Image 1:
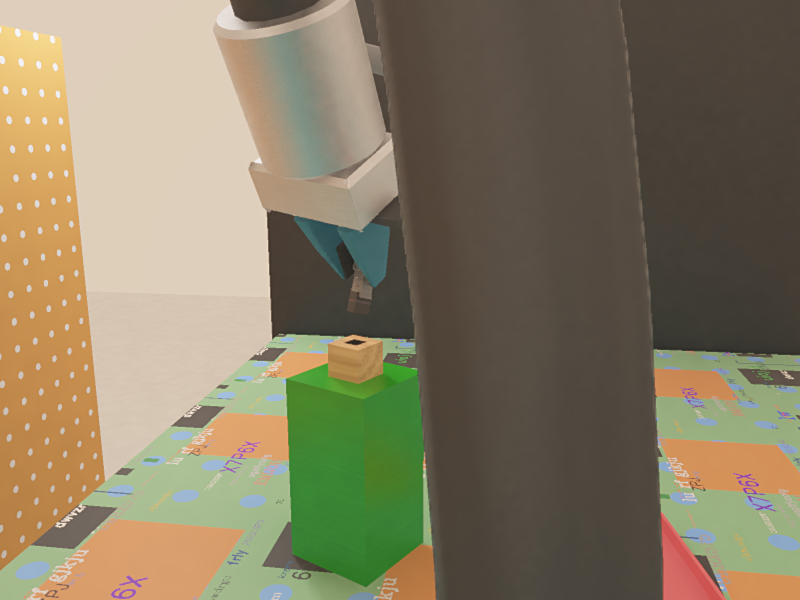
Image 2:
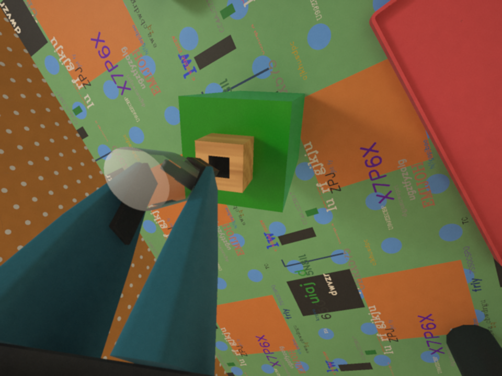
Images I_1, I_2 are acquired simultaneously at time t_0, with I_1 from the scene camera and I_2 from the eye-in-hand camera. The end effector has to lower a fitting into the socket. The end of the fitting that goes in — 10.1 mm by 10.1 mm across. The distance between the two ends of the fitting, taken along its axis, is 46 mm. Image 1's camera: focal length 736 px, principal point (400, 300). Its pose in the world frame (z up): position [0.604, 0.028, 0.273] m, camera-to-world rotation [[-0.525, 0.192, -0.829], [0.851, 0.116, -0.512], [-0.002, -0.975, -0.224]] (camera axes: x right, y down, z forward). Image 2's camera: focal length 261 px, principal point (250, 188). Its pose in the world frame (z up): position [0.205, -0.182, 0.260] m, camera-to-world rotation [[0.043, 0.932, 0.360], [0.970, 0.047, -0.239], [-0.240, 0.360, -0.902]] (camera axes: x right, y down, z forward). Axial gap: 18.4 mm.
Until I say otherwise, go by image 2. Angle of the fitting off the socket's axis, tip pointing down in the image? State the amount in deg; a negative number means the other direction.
17
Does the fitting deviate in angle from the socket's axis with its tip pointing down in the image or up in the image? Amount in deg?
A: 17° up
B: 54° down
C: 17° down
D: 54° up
C
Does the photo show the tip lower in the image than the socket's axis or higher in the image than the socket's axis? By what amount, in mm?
2 mm higher
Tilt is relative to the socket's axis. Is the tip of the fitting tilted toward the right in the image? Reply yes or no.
no
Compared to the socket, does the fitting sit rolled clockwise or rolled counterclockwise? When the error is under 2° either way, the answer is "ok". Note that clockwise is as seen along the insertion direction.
Clockwise
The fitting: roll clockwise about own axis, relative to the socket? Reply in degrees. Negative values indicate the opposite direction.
26
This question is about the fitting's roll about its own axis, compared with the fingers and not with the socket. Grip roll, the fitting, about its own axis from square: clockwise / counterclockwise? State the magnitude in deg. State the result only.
29° clockwise
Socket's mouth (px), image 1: (355, 342)
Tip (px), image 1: (357, 313)
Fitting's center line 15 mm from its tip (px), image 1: (361, 289)
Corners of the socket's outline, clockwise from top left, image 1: (343, 342), (354, 338), (367, 341), (356, 345)
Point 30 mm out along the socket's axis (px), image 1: (354, 295)
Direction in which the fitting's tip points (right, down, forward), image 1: [-0.18, 0.98, -0.01]
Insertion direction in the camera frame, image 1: [0.00, 0.97, 0.22]
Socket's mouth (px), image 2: (219, 167)
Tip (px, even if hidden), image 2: (204, 174)
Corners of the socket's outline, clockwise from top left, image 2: (208, 155), (229, 157), (229, 178), (209, 176)
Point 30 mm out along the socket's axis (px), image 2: (192, 189)
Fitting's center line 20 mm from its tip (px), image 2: (182, 175)
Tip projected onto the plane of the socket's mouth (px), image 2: (219, 162)
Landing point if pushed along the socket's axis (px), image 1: (357, 341)
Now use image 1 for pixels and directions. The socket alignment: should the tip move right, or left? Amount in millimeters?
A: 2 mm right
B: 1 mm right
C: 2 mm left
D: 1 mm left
C
